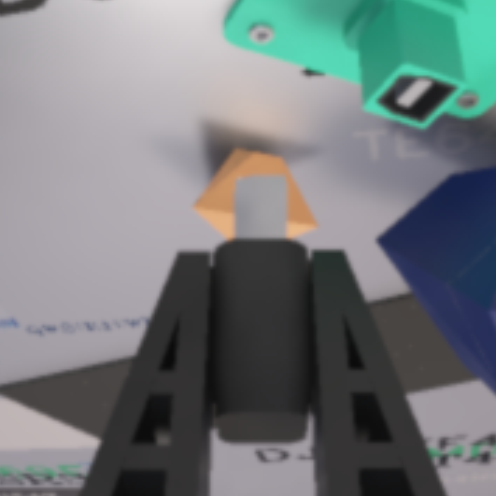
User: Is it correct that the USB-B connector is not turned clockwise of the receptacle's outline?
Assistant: Yes

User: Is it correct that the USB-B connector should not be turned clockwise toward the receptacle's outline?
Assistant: No

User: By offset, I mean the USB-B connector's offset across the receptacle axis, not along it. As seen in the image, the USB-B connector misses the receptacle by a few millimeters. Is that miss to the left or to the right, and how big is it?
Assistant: To the left, 23.1 mm

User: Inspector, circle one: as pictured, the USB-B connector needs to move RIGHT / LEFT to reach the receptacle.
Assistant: Right

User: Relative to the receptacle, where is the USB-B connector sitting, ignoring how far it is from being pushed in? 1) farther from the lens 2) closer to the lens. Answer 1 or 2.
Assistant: 1

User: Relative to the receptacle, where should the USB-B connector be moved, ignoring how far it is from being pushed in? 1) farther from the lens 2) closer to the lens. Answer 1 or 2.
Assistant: 2
